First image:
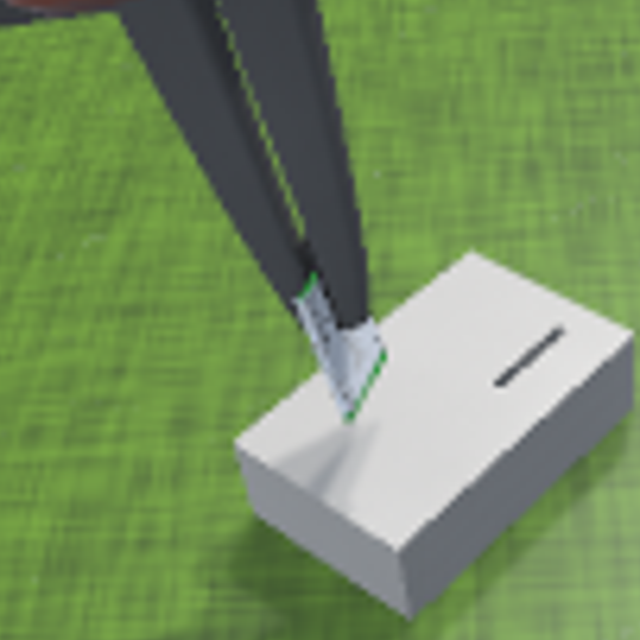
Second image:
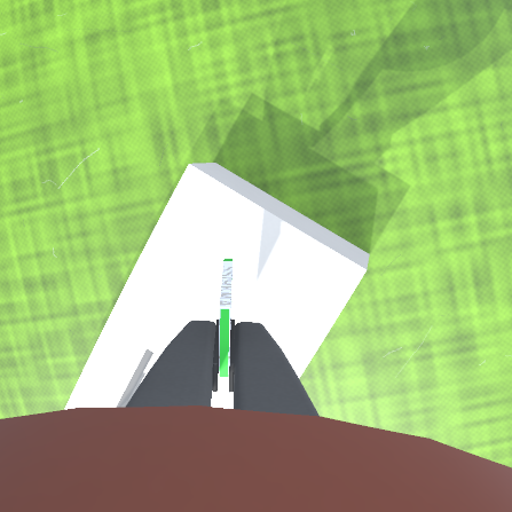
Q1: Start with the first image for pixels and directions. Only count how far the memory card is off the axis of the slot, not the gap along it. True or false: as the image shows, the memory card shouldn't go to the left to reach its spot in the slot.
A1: True

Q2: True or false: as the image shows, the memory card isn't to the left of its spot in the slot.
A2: False

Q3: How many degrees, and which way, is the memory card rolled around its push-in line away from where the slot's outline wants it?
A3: 27° counterclockwise.

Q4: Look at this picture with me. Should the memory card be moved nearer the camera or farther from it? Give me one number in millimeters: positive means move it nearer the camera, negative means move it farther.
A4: -17.9 mm

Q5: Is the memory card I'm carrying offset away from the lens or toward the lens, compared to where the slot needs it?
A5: It's offset toward the lens.

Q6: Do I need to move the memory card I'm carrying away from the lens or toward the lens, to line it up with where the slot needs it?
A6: I need to move it away from the lens.

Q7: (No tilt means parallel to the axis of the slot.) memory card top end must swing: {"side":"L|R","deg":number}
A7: {"side":"R","deg":10}

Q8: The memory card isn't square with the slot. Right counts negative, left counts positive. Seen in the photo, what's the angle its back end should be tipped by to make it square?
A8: -10°

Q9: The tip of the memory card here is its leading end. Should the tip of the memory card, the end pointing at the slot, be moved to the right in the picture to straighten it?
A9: No

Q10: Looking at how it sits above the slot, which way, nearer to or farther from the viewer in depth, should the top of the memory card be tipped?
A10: Toward the viewer

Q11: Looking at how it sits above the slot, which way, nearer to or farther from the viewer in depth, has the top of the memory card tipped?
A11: Away from the viewer
